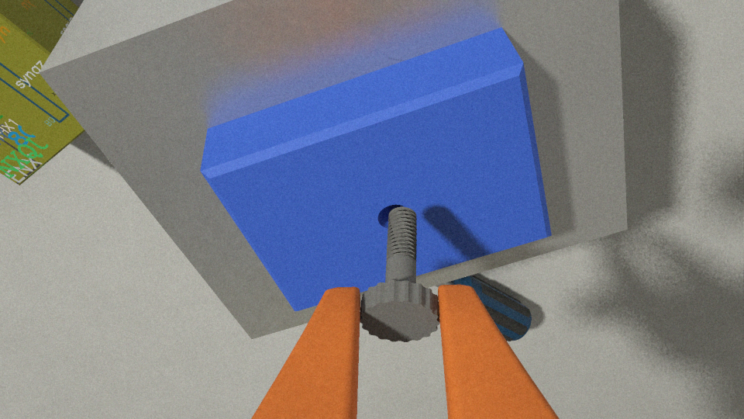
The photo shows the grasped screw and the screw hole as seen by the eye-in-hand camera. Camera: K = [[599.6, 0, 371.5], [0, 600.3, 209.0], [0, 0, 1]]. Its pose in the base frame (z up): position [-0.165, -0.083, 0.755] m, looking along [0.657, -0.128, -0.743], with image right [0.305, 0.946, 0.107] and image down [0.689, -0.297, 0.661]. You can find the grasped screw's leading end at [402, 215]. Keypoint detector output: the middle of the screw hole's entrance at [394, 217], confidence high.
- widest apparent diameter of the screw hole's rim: 33 px
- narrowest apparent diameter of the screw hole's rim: 24 px
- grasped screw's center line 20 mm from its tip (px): [399, 315]
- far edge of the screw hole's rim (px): [396, 228]
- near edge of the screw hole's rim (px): [391, 205]
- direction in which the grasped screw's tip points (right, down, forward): [0.06, -0.75, 0.66]
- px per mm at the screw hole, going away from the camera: 3.8
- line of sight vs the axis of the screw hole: 43 deg
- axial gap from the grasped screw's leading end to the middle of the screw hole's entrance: 8.1 mm
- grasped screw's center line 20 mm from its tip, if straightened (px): [422, 305]
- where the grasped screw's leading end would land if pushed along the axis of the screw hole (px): [396, 185]
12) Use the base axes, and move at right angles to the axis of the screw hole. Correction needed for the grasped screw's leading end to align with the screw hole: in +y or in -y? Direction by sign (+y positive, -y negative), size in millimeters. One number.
-2.6
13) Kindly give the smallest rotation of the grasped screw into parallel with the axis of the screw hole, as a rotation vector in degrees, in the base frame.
[-11, -4, 0]
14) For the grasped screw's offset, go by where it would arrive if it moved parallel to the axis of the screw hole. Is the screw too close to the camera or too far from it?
Too close
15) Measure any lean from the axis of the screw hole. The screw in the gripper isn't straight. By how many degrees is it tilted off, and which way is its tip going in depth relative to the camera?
5°, tip toward the camera
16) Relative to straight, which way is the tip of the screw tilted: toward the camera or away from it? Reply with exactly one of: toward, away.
toward
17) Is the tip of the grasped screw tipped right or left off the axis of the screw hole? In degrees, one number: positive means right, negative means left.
+10
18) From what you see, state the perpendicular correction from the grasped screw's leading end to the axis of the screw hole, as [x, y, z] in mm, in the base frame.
[7.3, -2.6, 0.0]
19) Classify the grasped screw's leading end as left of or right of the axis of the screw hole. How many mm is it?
right, 1.6 mm
